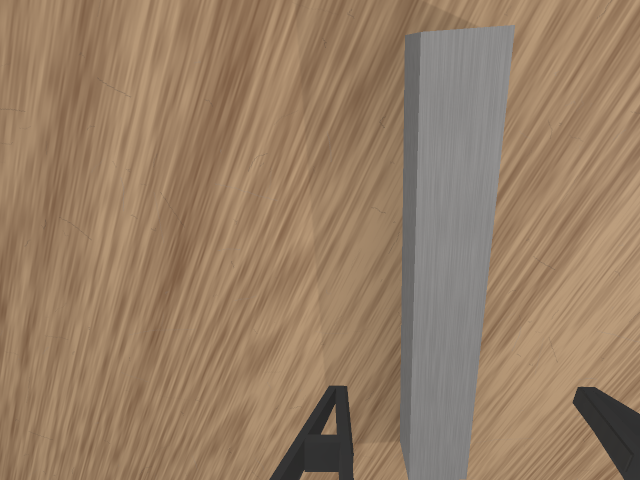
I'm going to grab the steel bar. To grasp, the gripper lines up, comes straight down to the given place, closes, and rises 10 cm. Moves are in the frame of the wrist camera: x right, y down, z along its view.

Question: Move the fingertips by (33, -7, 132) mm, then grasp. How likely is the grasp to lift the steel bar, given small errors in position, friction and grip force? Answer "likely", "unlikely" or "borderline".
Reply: borderline

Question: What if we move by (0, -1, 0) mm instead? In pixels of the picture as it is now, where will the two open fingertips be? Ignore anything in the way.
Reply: (346, 389) and (574, 390)

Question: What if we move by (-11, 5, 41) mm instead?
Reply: (306, 362) and (467, 363)

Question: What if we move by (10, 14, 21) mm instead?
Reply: (378, 414) and (565, 415)

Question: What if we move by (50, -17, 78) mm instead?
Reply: (455, 285) and (581, 286)

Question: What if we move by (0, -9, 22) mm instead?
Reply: (341, 333) and (527, 334)

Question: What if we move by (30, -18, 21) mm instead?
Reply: (450, 302) and (638, 304)
